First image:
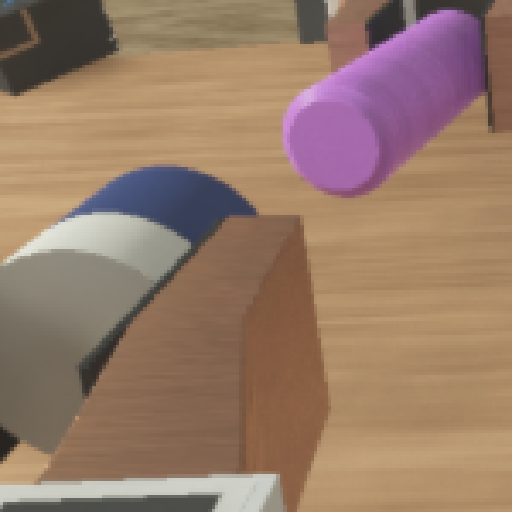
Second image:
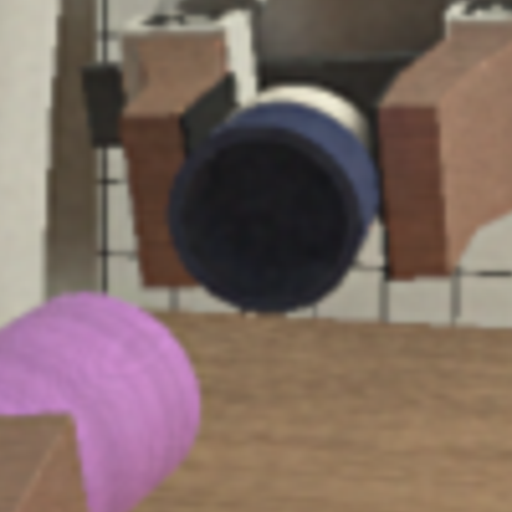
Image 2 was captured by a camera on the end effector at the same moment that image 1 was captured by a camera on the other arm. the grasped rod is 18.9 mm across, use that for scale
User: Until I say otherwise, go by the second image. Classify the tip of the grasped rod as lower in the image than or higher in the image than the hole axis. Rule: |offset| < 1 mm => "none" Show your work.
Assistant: Leading end at (109, 387), hole at (264, 221)
Gap along the axis ≈ 52.9 mm
Pushed straight in, it lands at (224, 241)
Its miss has a component of 20.2 px toward the bottom of the picture
Scale that way ≈ 8.32 px/mm
Offset = 20.2 / 8.32 = 2.4 mm
Answer: lower

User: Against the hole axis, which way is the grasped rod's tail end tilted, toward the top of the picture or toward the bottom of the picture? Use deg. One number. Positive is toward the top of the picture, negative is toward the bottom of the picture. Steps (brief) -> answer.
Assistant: Leading end at (109, 387)
10 mm back along its center line: (58, 424)
If it were straight, that would be at (79, 425)
The difference has a component of 0.8 px toward the top of the picture
At about 11.07 px/mm, that's 0.8 / 11.07 = 0.1 mm
Its tail end leans asin(0.1 / 10) = 1° that way, so its leading end points toward the bottom of the picture
Answer: 1

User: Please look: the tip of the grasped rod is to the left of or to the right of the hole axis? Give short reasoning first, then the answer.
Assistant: Leading end at (109, 387), hole at (264, 221)
Gap along the axis ≈ 52.9 mm
Pushed straight in, it lands at (224, 241)
Its miss has a component of 42.5 px to the left
Scale that way ≈ 8.51 px/mm
Offset = 42.5 / 8.51 = 5.0 mm
Answer: left

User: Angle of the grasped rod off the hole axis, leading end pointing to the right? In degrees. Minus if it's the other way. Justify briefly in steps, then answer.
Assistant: Leading end at (109, 387)
10 mm back along its center line: (58, 424)
If it were straight, that would be at (79, 425)
The difference has a component of 21.0 px to the left
At about 11.75 px/mm, that's 21.0 / 11.75 = 1.8 mm
Its tail end leans asin(1.8 / 10) = 10° that way, so its leading end points to the right
Answer: 10
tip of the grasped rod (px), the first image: (333, 145)
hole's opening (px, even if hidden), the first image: (178, 259)
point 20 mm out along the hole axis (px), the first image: (232, 202)
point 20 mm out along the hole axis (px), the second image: (232, 266)
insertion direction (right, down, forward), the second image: [-0.01, -0.36, 0.93]
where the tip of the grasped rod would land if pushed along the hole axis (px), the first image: (225, 276)
